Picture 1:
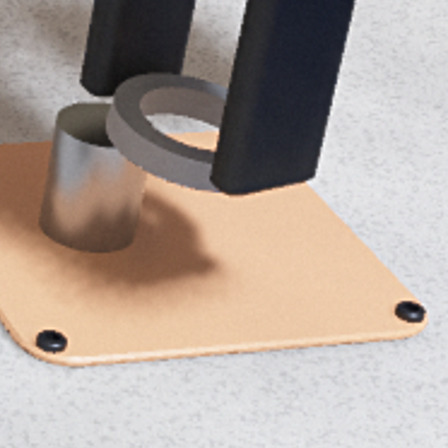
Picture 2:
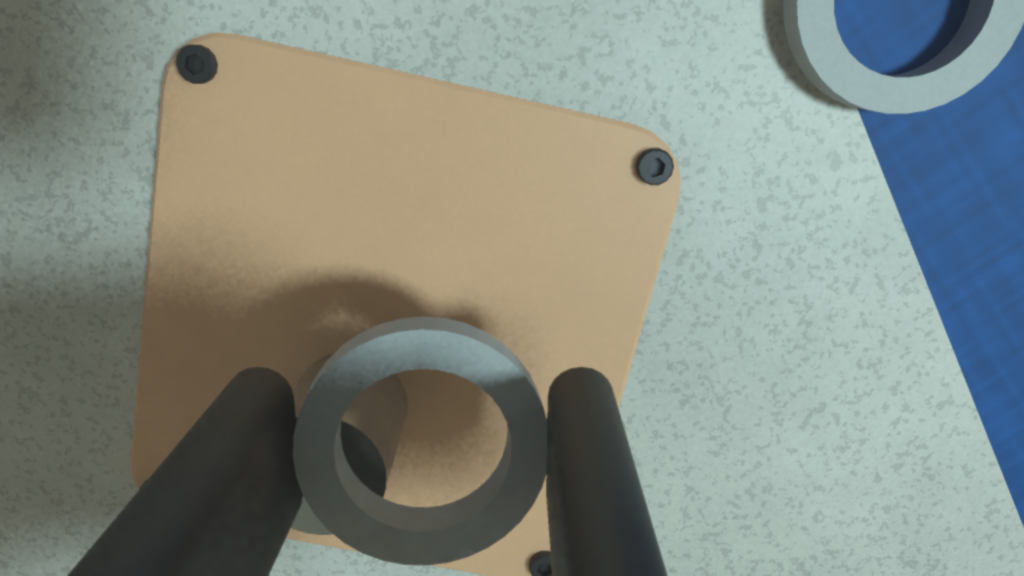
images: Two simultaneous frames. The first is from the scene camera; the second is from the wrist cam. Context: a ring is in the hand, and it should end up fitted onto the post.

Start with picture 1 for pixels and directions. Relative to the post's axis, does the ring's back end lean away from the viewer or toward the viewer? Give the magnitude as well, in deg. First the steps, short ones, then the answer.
Leading end at (189, 145)
10 mm back along its center line: (203, 102)
If it were straight, that would be at (198, 100)
The difference has a component of 0.6 px toward the viewer
At about 2.26 px/mm, that's 0.6 / 2.26 = 0.3 mm
Its back end leans asin(0.3 / 10) = 2° that way, so its leading end points away from the viewer
=> 2 degrees toward
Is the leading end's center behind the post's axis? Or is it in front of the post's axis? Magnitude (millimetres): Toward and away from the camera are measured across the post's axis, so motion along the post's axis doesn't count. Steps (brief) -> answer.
Picture 1: leading end at (189, 145), post at (105, 124)
Picture 2: leading end at (424, 432), post at (318, 476)
Let g be the gap along the axis, d the offset away from picture 1's camera, and s the offset to the right in picture 1
s ≈ 16.5 mm
In picture 1 it looks -1.2 mm out along the axis: 0.89 g + 0.45 d - 0.01 s = -1.2
In picture 2 it looks 10.7 mm across the axis (right is positive): -0.96 d + 0.28 s = 10.7
Solving: g = 2.0 mm, d = -6.3 mm
=> 6.3 mm in front
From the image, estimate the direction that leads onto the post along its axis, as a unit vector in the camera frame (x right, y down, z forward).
[-0.08, 0.88, 0.48]
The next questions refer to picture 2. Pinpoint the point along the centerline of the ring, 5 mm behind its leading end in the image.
(423, 447)
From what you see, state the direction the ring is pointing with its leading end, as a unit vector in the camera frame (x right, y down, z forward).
[-0.09, -0.24, 0.97]
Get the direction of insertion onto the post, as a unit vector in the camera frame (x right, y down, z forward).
[0.00, -0.30, 0.95]
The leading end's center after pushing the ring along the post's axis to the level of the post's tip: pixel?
(426, 425)
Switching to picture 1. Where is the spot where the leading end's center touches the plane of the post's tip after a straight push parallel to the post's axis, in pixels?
(187, 154)
